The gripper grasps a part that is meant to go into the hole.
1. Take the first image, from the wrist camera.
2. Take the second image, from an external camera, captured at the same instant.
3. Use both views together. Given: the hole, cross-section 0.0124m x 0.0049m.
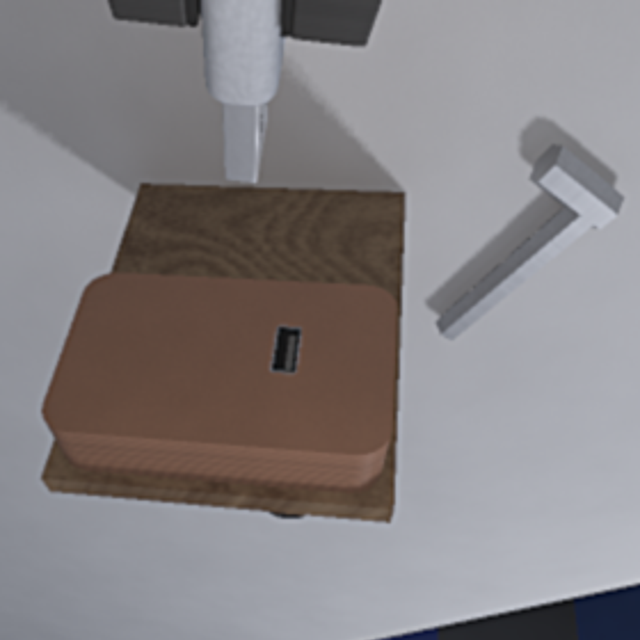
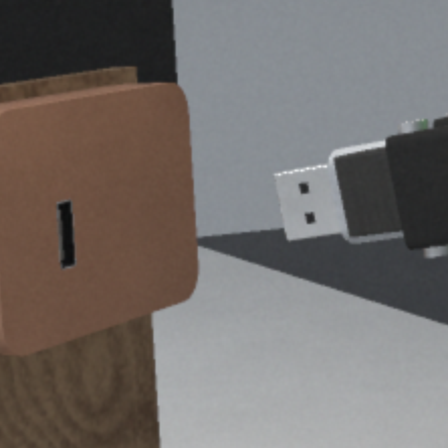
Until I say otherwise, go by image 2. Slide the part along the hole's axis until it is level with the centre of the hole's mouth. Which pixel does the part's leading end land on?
[78, 203]
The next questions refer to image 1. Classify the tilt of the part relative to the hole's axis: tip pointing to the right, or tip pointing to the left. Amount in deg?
4° left
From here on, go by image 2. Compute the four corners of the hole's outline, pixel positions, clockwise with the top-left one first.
[56, 203], [71, 200], [75, 264], [61, 268]
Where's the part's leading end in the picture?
[286, 205]
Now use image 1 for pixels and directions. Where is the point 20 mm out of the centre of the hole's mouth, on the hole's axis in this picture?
[286, 267]
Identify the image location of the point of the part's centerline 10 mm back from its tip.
[247, 76]
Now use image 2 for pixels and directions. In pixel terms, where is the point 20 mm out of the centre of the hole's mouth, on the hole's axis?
[158, 236]
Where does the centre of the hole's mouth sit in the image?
[66, 234]
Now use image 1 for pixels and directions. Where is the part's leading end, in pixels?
[246, 149]
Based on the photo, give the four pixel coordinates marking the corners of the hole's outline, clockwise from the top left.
[278, 327], [301, 328], [295, 372], [271, 371]
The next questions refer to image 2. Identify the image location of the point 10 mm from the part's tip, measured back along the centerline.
[335, 197]
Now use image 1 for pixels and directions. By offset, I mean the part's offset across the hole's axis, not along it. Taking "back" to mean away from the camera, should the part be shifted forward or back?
back
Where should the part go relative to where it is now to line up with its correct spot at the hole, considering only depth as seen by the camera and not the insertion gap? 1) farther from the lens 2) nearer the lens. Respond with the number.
1
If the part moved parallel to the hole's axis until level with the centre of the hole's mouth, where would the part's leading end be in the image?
[259, 367]
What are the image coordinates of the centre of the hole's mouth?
[286, 349]
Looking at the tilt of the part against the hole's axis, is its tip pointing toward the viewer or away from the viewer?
away
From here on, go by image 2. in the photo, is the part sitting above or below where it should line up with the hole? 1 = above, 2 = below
1
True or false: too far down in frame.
False
